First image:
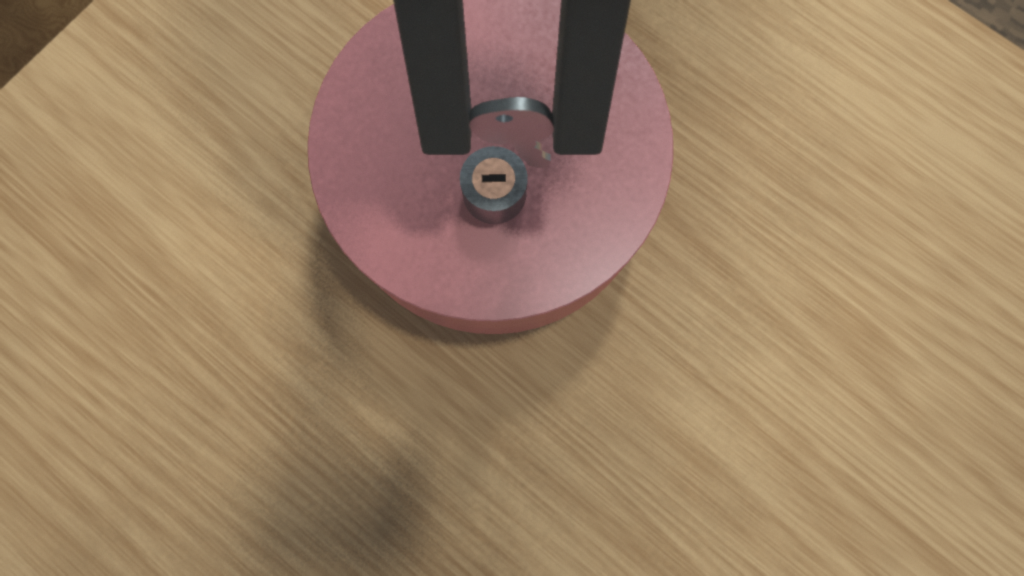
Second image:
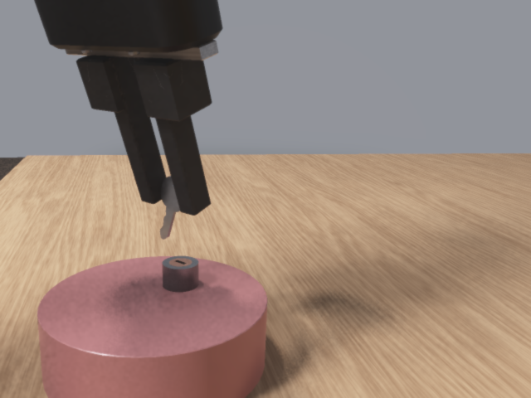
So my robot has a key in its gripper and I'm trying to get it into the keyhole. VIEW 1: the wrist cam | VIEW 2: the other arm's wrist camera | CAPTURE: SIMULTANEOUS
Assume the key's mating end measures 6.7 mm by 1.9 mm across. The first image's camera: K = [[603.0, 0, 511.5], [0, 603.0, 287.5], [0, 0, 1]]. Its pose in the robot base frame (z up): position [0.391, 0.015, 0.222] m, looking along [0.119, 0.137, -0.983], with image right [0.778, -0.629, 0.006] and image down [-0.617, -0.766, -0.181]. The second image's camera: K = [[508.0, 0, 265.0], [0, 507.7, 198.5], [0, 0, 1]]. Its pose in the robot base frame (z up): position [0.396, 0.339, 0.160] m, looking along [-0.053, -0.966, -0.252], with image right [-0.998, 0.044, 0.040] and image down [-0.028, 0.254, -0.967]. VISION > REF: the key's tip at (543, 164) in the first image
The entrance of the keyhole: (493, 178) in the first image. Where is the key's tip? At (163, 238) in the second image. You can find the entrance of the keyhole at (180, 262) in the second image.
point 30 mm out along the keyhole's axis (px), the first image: (490, 134)
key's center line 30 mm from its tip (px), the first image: (511, 121)
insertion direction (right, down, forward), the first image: [-0.01, 0.18, 0.98]
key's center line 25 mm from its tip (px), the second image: (173, 200)
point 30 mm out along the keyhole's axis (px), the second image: (180, 211)
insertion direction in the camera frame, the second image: [-0.04, 0.97, 0.25]
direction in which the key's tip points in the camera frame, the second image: [-0.30, 0.87, 0.39]
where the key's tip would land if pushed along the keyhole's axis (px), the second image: (163, 256)
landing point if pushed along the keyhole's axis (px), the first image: (540, 178)
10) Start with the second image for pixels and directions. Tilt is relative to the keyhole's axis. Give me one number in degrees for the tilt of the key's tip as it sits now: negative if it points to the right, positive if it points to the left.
+13°
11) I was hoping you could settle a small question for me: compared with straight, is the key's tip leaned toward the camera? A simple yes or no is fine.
No
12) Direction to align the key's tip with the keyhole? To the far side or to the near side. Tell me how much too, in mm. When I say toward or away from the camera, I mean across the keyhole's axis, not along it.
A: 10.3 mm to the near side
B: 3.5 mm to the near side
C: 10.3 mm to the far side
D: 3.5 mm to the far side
A
